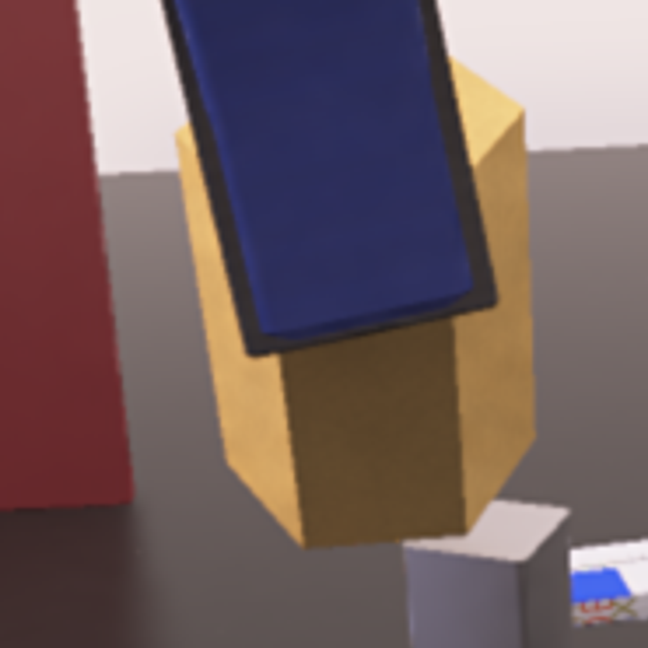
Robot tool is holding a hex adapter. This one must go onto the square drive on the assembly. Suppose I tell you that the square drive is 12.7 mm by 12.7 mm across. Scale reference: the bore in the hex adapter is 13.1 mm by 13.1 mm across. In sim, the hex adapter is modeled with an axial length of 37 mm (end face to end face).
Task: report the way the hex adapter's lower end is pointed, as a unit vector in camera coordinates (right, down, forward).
[0.04, 0.80, 0.60]
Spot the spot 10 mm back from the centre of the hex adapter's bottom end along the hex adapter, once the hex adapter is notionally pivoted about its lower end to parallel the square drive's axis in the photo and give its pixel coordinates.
(374, 353)
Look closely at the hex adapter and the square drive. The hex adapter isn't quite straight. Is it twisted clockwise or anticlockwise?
clockwise
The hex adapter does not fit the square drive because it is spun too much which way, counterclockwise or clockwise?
clockwise
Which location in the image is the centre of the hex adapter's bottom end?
(381, 452)
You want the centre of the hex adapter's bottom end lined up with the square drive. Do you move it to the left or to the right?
Right
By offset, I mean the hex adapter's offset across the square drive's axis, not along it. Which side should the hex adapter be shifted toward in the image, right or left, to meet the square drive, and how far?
Right, 9.7 mm
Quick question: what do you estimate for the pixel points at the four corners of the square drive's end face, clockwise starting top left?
(399, 545), (454, 495), (571, 509), (523, 561)
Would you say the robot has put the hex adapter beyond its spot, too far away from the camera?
Yes
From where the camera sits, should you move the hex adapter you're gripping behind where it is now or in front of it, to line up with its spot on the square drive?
In front
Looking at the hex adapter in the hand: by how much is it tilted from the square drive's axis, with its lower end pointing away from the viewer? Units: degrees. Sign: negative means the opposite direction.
20
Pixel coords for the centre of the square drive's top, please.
(487, 527)
